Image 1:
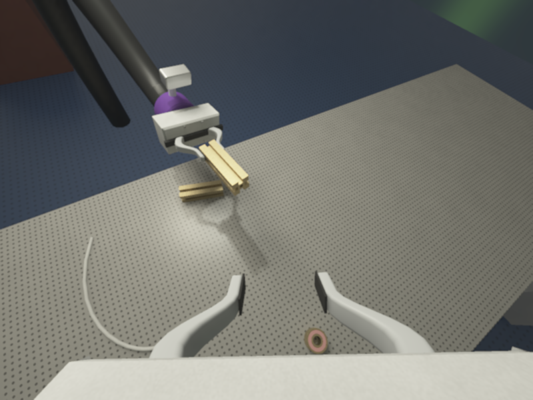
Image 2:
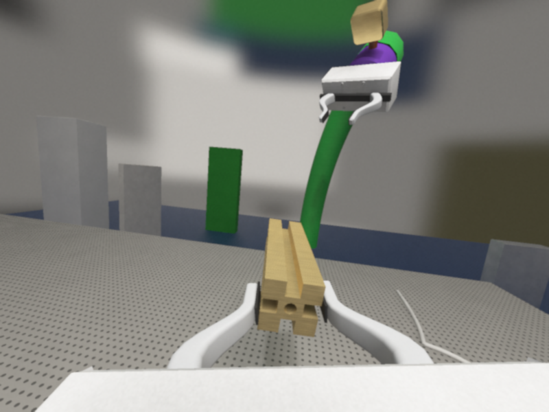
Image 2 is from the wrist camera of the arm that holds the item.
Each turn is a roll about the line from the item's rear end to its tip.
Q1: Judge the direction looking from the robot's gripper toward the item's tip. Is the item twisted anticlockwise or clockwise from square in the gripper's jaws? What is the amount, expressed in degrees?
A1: 11.0° clockwise

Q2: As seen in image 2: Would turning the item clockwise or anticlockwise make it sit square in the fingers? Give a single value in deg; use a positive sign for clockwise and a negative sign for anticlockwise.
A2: -11.0

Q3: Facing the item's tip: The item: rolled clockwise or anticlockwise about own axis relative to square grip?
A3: anticlockwise

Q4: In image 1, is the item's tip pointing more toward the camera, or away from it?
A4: toward
